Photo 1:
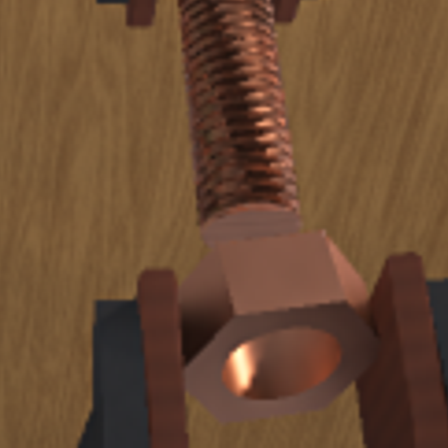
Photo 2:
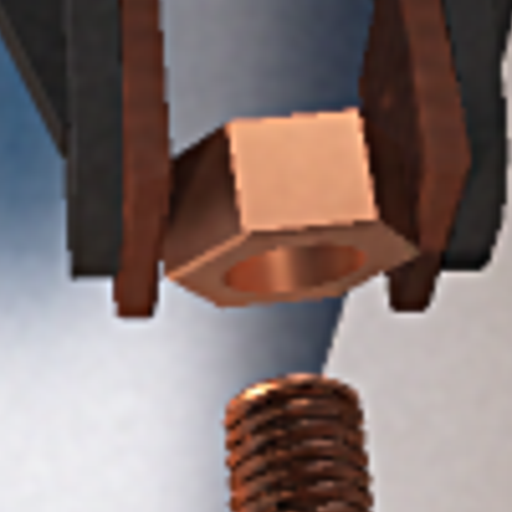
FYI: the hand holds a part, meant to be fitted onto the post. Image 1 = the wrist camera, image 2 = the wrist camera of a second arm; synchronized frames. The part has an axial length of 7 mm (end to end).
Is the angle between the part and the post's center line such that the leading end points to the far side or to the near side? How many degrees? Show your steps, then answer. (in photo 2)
Leading end at [294, 269]
10 mm back along its center line: [270, 109]
If it were straight, that would be at [279, 127]
The difference has a component of 23.6 px to the near side
At about 9.86 px/mm, that's 23.6 / 9.86 = 2.4 mm
Its back end leans asin(2.4 / 10) = 14° that way, so its leading end points to the far side
=> Far side, 14°
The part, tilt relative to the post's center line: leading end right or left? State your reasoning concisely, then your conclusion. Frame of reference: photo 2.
Leading end at [294, 269]
10 mm back along its center line: [270, 109]
If it were straight, that would be at [279, 127]
The difference has a component of 7.4 px left
At about 16.95 px/mm, that's 7.4 / 16.95 = 0.4 mm
Its back end leans asin(0.4 / 10) = 2° that way, so its leading end points right
=> Right
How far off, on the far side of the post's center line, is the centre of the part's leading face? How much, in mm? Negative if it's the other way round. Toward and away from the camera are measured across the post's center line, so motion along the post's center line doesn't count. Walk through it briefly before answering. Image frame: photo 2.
Photo 2: leading end at [294, 269], post at [292, 406]
Photo 1: leading end at [262, 292], post at [251, 232]
Let g be the gap along the axis, d the offset away from photo 2's camera, and s the offset to the right in photo 2
s ≈ 0.9 mm
In photo 2 it looks 7.8 mm out along the axis: 0.88 g - 0.47 d = 7.8
In photo 1 it looks 4.5 mm out along the axis: 0.88 g + 0.45 d - 0.15 s = 4.5
Solving: g = 7.0 mm, d = -3.4 mm
=> -3.4
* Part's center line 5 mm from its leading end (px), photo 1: [276, 345]
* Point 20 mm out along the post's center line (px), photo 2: [264, 121]
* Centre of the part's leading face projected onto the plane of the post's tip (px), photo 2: [305, 375]
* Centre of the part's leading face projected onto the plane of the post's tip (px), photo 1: [252, 210]
